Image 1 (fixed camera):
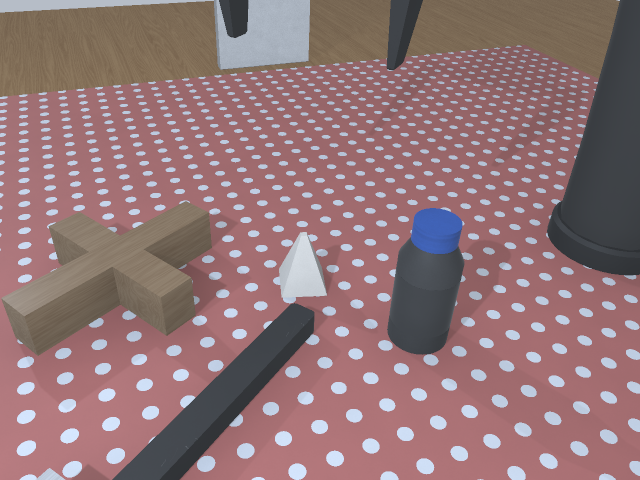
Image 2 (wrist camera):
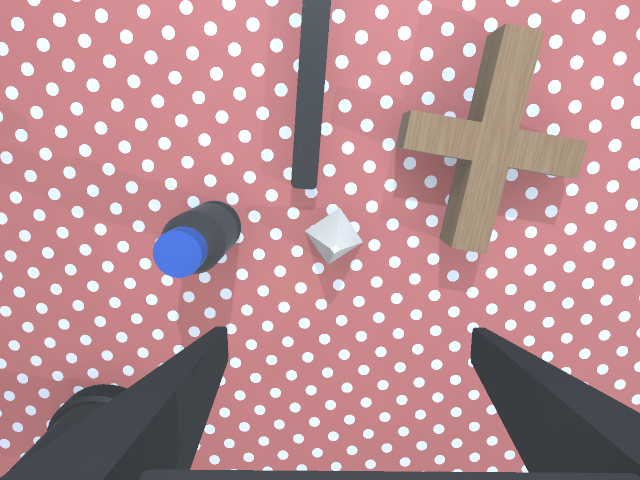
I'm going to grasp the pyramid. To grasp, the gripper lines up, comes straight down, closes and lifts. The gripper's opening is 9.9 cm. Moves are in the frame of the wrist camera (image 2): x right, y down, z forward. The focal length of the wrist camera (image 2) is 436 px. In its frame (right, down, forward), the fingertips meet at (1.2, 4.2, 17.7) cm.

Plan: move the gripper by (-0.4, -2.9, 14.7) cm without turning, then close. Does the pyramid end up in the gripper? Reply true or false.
false

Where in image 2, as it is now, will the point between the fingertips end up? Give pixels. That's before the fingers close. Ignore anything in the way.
(331, 257)

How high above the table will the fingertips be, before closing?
1.7 cm

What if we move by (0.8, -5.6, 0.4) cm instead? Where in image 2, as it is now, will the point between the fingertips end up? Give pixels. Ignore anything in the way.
(367, 206)

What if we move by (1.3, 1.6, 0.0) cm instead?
(380, 383)
